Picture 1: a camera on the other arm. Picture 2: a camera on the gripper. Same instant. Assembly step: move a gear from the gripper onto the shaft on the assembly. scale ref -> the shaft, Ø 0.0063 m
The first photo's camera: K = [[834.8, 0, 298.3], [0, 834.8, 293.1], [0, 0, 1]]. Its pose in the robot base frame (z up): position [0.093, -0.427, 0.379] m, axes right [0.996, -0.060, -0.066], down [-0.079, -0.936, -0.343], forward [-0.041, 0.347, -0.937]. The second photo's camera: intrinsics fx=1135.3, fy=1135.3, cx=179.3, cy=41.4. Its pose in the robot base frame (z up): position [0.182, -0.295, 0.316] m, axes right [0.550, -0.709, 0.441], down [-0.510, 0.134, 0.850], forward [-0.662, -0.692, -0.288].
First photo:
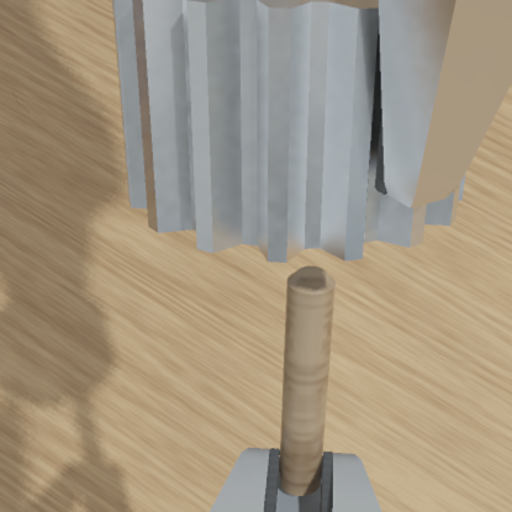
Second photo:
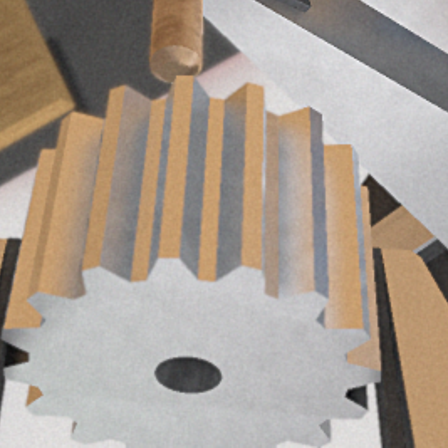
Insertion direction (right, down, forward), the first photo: [-0.04, 0.86, 0.51]
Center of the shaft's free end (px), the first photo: [311, 272]
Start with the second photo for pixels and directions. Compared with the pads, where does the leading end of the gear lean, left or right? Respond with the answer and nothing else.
Right
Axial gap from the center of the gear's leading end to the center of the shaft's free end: 14.1 mm
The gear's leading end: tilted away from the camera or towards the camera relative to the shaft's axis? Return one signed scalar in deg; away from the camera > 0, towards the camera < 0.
0
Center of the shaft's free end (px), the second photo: [175, 72]
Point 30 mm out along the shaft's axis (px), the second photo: [165, 281]
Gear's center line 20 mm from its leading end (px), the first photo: [299, 4]
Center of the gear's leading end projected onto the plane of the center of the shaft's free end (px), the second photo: [202, 105]
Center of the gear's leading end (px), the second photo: [200, 194]
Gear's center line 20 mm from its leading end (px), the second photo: [190, 349]
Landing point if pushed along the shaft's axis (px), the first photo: [290, 295]
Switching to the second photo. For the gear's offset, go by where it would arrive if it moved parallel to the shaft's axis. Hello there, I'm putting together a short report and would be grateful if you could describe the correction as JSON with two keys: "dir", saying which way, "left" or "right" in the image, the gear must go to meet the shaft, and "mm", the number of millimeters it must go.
{"dir": "left", "mm": 3.4}
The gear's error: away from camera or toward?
Away from the camera.
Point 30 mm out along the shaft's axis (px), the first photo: [325, 34]
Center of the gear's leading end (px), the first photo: [295, 188]
